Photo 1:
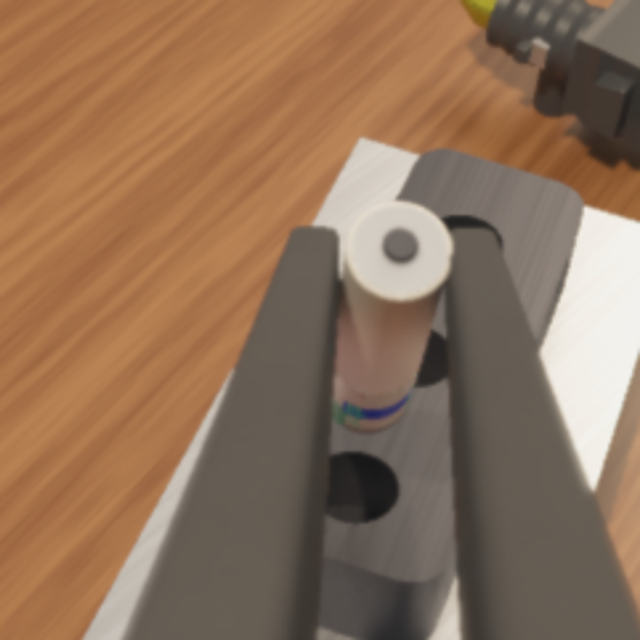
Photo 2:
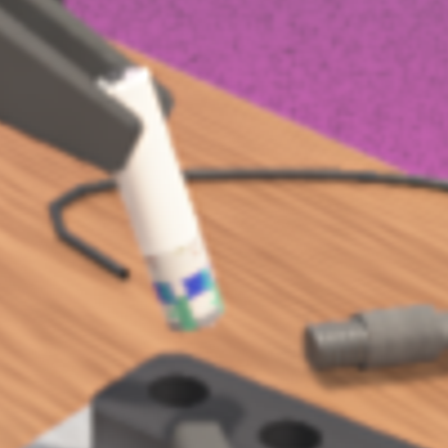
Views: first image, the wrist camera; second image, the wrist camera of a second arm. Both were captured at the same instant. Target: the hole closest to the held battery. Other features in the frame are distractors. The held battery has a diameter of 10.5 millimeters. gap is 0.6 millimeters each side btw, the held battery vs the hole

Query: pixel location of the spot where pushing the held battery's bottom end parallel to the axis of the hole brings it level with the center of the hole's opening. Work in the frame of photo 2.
[192, 393]
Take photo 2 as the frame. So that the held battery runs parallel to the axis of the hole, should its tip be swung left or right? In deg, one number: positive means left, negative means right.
20
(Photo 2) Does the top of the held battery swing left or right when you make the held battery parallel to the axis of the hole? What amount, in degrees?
20 degrees right
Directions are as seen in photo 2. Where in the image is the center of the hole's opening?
[178, 390]
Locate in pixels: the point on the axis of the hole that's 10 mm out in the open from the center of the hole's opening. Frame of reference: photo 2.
[180, 342]
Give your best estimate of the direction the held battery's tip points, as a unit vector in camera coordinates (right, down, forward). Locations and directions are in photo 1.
[-0.15, 0.35, 0.93]
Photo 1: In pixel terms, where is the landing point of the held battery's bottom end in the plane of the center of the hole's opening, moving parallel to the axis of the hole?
[355, 469]
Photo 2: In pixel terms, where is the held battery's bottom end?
[196, 320]
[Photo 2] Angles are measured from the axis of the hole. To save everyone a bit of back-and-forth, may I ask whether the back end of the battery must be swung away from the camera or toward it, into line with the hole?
Toward
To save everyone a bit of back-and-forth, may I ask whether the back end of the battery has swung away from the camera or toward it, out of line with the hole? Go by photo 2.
Away
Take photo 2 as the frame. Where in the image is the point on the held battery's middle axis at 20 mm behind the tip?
[161, 215]
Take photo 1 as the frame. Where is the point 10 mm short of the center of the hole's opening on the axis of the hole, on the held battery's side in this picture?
[361, 438]
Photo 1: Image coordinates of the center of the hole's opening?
[354, 486]
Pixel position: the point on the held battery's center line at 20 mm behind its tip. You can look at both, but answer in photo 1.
[379, 336]
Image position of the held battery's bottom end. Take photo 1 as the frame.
[366, 394]
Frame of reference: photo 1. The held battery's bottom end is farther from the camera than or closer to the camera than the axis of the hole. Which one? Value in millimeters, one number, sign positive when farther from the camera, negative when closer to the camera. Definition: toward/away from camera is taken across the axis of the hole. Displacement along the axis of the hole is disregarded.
2.7
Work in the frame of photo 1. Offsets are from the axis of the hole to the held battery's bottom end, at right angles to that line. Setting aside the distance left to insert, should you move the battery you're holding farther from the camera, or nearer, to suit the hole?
Nearer
